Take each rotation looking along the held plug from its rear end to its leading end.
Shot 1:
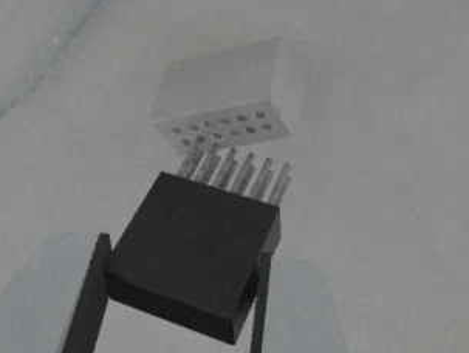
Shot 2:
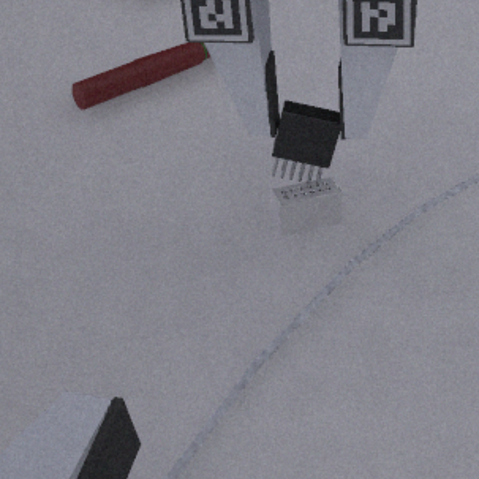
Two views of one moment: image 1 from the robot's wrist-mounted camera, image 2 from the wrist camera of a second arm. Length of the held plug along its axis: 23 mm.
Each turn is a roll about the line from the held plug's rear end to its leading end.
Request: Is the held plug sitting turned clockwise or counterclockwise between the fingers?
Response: counterclockwise
